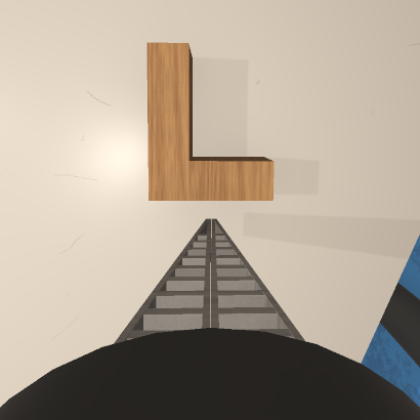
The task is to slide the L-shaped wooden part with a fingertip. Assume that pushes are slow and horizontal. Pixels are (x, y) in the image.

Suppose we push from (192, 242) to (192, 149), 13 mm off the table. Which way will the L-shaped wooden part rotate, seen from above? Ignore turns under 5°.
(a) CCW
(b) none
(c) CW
b
